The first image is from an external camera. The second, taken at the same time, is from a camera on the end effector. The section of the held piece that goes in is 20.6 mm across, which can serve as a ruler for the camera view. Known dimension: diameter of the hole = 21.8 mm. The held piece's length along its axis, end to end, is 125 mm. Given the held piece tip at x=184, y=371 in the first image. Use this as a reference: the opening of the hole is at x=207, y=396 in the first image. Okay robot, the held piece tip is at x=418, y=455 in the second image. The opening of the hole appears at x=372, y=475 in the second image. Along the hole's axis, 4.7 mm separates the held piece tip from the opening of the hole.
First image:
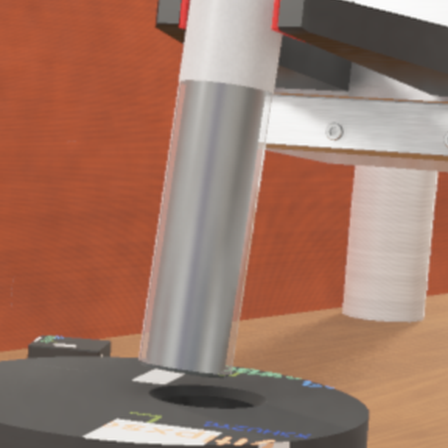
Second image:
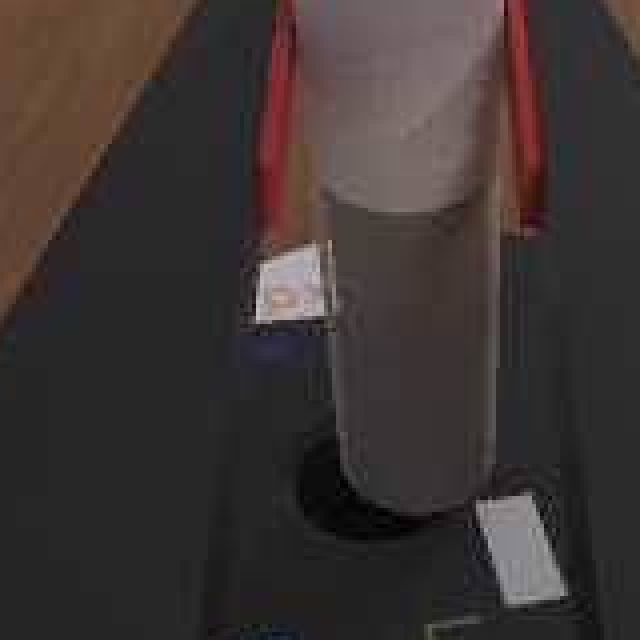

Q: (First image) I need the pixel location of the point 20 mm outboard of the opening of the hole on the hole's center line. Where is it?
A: x=213, y=304

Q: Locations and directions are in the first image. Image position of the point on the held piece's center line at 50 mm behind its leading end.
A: x=218, y=142

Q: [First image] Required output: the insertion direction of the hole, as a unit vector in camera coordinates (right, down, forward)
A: [-0.05, 0.99, 0.13]

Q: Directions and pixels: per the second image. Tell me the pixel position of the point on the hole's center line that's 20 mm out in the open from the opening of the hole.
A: x=370, y=380

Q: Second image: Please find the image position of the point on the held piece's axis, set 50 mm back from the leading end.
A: x=407, y=217

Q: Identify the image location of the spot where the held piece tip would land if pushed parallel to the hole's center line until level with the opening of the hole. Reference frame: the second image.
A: x=417, y=476

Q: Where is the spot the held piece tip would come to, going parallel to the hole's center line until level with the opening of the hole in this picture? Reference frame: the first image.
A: x=183, y=392

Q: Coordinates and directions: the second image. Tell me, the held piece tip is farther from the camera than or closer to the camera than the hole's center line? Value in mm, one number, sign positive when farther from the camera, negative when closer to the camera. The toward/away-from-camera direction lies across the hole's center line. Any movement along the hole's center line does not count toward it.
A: -0.2

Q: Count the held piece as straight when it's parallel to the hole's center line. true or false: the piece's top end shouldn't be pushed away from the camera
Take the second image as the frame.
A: false

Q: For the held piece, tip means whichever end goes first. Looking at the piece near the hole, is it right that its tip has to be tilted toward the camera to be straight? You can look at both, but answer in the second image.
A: Yes

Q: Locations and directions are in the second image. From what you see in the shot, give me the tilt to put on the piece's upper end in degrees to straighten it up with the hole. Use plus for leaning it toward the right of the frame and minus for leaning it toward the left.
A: 2°

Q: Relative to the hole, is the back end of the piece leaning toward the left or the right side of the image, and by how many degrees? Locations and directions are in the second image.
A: Toward the left side, 2 degrees
